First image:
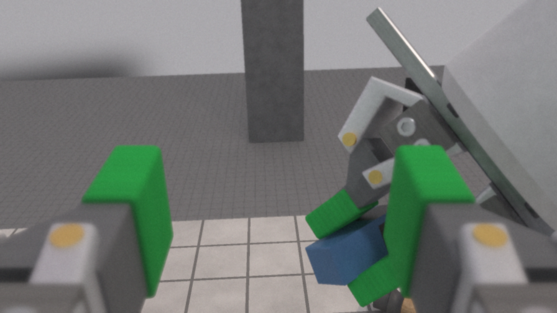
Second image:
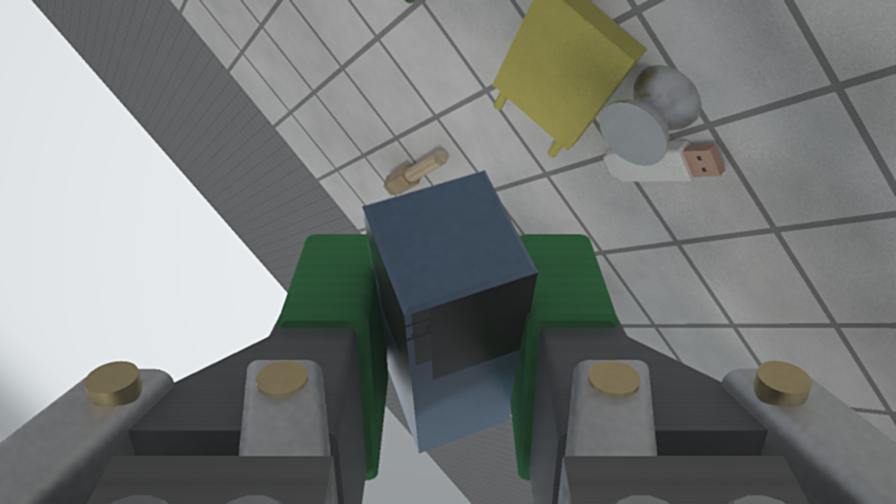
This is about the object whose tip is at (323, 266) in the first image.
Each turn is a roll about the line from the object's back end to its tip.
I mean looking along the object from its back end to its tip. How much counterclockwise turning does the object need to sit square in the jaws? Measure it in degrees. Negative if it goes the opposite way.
-21

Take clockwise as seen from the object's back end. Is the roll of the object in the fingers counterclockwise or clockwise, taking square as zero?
counterclockwise

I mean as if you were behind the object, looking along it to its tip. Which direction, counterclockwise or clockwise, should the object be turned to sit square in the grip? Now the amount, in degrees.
clockwise, 21°
